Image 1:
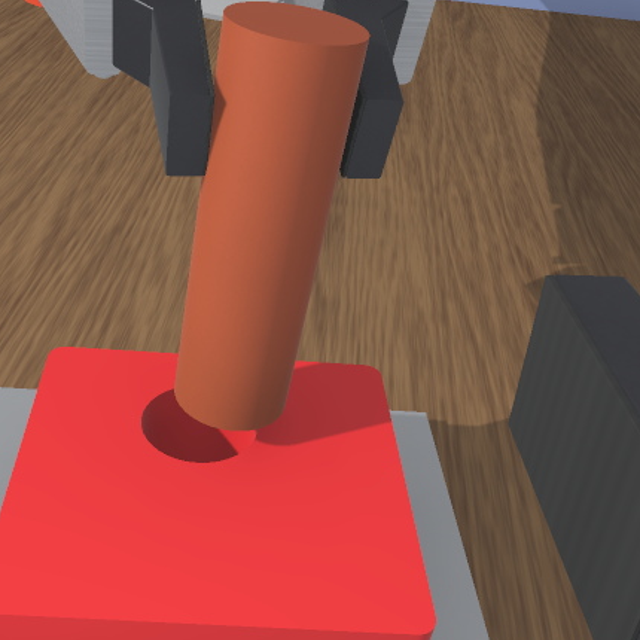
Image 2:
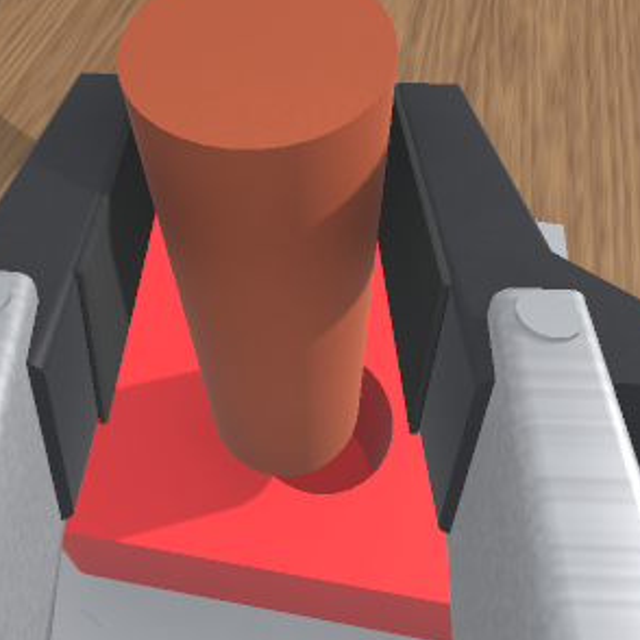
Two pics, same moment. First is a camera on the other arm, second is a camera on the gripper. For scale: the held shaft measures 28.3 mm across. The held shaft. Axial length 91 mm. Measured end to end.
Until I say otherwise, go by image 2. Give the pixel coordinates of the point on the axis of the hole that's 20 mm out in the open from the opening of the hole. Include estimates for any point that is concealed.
[327, 374]
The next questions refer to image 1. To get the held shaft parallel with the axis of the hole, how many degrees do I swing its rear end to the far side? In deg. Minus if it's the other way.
-1.0
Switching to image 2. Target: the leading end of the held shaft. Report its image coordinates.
[284, 400]
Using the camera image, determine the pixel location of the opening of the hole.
[319, 416]
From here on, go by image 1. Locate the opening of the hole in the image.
[199, 422]
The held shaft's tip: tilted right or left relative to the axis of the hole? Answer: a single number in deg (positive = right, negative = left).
-3.9
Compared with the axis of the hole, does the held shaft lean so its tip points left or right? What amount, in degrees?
left, 3.9 degrees
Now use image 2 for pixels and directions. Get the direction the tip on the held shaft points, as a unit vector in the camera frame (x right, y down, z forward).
[0.06, 0.65, 0.76]
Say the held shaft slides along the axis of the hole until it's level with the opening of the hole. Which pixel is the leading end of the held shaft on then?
[283, 417]
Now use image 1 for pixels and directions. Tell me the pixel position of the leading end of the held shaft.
[230, 393]
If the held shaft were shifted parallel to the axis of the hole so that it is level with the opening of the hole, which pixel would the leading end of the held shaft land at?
[227, 420]
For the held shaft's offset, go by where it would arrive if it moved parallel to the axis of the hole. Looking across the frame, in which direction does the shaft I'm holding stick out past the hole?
To the right.
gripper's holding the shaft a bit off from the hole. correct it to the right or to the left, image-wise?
to the left
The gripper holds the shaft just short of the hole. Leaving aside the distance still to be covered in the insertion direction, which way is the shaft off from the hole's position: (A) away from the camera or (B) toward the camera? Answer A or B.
A
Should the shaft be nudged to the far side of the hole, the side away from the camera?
No
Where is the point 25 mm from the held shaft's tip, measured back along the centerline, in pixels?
[245, 311]
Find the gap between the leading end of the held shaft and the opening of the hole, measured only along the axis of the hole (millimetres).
8.7 mm
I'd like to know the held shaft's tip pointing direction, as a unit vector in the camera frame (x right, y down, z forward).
[-0.14, 0.81, 0.57]
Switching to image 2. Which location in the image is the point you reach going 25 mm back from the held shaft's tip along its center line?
[280, 341]
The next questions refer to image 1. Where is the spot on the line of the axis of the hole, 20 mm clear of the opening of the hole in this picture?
[203, 359]
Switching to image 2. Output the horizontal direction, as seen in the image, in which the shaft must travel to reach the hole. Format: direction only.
right
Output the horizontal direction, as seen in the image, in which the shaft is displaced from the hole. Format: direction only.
left
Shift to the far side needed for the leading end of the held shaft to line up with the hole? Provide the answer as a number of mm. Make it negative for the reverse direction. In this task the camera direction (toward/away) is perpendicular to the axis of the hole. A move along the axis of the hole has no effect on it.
1.5
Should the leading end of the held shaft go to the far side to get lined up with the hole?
yes
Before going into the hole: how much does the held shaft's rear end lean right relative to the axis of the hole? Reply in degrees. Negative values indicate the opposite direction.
-4.0
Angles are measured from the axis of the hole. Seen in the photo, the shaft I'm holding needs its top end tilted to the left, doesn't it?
No
